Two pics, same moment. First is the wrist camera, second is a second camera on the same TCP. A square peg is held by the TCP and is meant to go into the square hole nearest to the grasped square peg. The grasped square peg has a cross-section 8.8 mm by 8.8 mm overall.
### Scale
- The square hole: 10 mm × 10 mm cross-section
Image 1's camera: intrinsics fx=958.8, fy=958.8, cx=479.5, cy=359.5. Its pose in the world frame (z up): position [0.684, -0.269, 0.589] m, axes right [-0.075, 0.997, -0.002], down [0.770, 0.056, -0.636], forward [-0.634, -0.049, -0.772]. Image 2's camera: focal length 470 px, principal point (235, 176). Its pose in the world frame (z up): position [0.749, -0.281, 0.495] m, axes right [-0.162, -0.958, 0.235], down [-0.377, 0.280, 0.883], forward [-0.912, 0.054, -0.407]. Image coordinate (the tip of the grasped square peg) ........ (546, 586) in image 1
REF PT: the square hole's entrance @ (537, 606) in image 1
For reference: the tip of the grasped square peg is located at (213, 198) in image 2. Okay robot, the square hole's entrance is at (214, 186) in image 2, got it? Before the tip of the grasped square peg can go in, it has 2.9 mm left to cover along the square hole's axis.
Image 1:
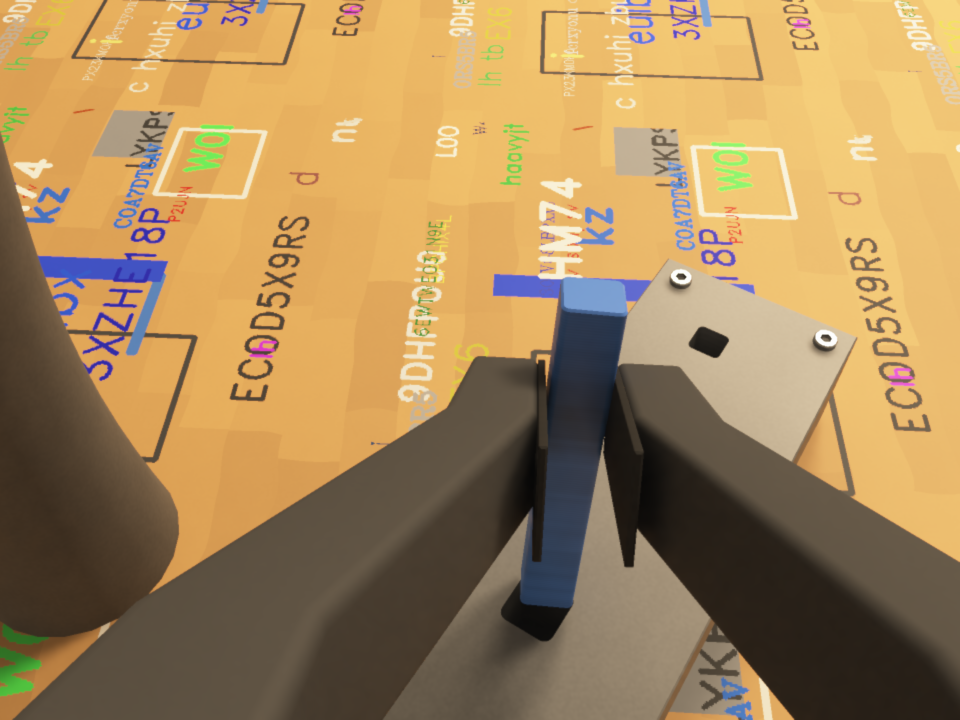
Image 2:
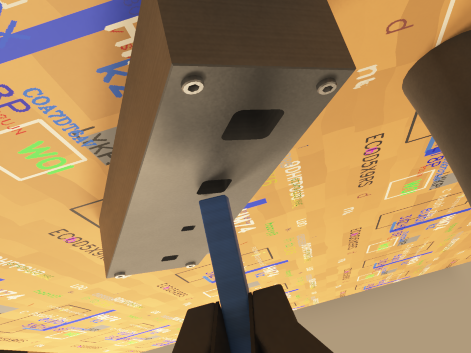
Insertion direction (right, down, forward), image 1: [0.00, 0.64, 0.77]
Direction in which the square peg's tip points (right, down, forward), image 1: [-0.07, 0.80, 0.59]
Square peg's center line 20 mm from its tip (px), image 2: (227, 260)
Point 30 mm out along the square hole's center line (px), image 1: (546, 517)
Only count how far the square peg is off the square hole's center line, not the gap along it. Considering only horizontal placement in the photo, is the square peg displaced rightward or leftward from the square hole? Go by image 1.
It's displaced rightward.
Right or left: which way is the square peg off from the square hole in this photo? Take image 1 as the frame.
It's off to the right.
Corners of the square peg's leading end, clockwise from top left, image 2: (197, 200), (225, 194), (228, 196), (202, 203)
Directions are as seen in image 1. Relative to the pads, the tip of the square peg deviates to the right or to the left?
Left
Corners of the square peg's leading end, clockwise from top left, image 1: (521, 564), (571, 569), (572, 609), (519, 604)
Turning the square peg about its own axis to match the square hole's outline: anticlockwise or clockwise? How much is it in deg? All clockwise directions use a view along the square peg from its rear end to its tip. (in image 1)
29 degrees clockwise
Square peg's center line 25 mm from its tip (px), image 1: (563, 479)
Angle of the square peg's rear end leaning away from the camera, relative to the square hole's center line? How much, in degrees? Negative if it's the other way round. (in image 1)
15
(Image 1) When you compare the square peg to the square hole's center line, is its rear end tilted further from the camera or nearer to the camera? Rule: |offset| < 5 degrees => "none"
Further
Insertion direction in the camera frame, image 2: [-0.23, -0.88, 0.41]
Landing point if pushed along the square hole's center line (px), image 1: (545, 594)
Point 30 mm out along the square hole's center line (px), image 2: (236, 277)
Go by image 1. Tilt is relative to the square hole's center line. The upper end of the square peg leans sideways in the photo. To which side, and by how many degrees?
Right, 2°
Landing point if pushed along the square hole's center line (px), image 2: (211, 190)
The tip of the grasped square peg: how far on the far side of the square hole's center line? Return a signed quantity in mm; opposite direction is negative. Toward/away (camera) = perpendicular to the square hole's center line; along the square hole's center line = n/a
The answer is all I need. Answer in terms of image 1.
2.4
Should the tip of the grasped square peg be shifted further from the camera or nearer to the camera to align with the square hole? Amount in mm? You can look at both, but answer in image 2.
2.5 mm nearer
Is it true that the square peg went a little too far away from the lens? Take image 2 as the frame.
Yes
